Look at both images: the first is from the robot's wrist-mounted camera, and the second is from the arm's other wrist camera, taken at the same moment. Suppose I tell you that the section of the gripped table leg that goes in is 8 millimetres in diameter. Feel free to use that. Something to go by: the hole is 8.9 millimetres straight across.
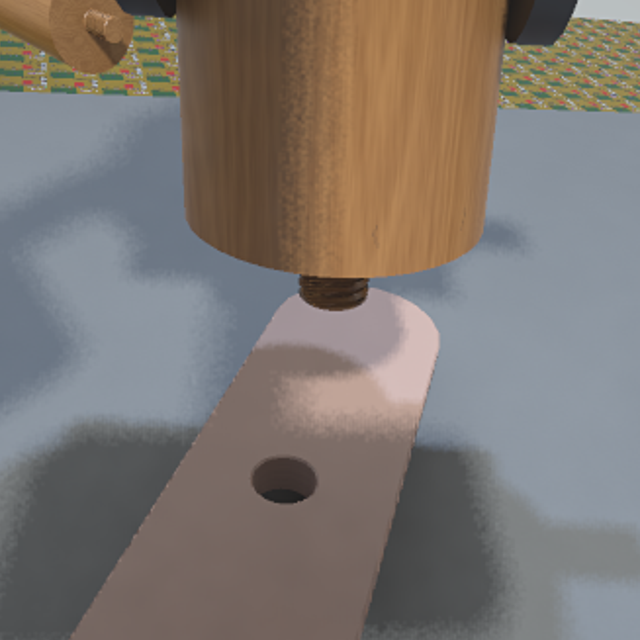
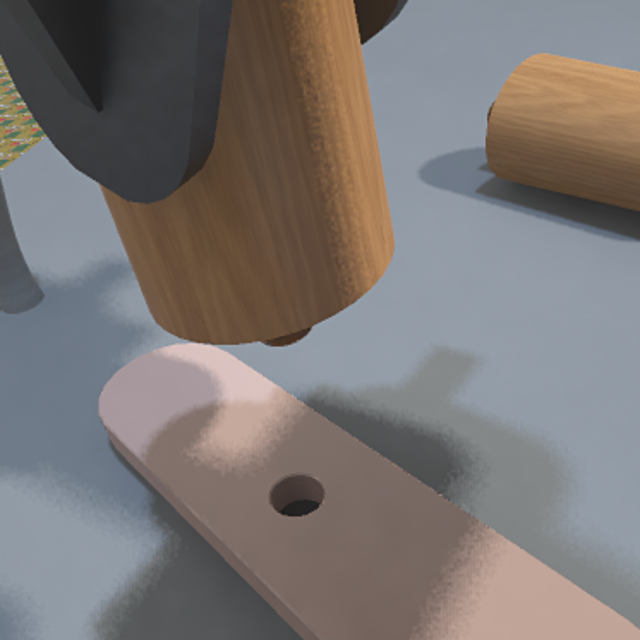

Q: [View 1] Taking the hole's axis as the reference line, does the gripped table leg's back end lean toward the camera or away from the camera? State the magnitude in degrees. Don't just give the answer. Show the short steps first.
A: If it were straight, the gripped table leg would be seen about 59° from end-on
It's seen about 62° from end-on
Its back end leans 62 - 59 = 3° away from the camera, so its tip points toward the camera
Final answer: away, 3°
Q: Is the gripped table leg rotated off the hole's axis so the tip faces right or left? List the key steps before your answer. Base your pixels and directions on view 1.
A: Tip at (333, 295)
20 mm back along its center line: (340, 112)
If it were straight, that would be at (354, 117)
The difference has a component of 14.2 px left
At about 10.34 px/mm, that's 14.2 / 10.34 = 1.4 mm
Its back end leans asin(1.4 / 20) = 4° that way, so its tip points right
Final answer: right
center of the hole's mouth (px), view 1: (284, 478)
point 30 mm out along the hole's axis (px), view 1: (300, 291)
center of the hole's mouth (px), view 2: (297, 494)
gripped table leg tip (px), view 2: (285, 329)
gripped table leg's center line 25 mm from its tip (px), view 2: (232, 143)
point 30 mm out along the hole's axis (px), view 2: (266, 345)
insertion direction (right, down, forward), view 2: [0.17, 0.69, 0.70]
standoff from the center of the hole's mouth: 30.2 mm
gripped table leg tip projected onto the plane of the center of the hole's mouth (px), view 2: (311, 480)
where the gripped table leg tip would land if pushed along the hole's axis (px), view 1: (311, 482)
